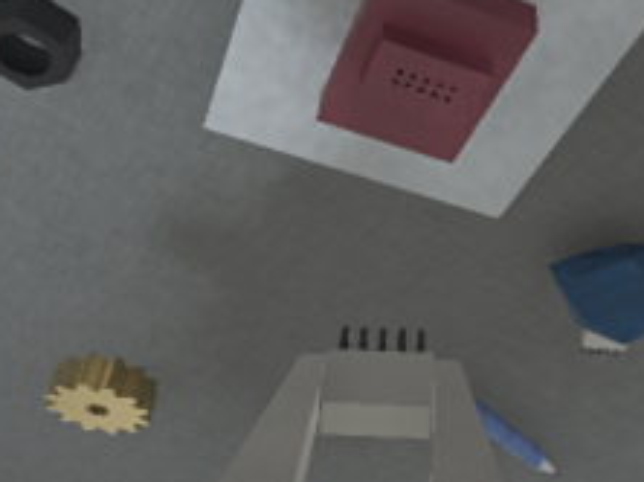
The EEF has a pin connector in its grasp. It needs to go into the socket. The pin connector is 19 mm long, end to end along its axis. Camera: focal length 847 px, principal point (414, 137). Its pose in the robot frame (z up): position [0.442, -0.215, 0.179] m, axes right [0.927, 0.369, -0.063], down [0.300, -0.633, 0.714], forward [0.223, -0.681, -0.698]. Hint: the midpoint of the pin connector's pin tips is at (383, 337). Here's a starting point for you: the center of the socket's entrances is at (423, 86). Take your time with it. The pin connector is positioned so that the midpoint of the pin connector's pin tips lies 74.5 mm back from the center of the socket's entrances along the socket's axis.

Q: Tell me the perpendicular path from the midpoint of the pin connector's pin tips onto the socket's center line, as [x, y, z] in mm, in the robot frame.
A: [4.8, -2.9, 0.0]
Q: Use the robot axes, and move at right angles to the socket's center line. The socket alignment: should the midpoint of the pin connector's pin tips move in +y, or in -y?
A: -y
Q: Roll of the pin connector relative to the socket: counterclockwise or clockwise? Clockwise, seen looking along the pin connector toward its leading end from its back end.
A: counterclockwise
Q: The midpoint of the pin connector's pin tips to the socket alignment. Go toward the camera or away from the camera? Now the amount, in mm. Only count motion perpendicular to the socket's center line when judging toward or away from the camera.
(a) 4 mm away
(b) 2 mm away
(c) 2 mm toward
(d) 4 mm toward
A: a
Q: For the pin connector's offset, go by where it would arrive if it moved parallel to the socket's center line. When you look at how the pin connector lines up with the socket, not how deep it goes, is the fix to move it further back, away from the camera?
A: Yes
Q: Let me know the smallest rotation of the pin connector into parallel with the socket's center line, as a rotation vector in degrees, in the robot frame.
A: [15, 4, 0]
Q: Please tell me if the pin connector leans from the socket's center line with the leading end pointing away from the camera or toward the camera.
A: away
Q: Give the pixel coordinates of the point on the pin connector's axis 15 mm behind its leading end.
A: (377, 399)
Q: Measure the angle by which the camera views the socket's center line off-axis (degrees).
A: 42°
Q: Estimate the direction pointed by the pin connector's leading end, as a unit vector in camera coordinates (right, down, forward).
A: [0.03, -0.50, 0.87]
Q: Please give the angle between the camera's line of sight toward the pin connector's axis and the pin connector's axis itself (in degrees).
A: 43°
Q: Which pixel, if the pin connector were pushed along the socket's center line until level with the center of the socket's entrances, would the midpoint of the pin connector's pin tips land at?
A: (410, 72)
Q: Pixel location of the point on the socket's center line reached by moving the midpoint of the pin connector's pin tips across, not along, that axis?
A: (402, 351)
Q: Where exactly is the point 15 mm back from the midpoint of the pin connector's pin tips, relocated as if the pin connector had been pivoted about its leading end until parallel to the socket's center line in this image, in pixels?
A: (375, 413)
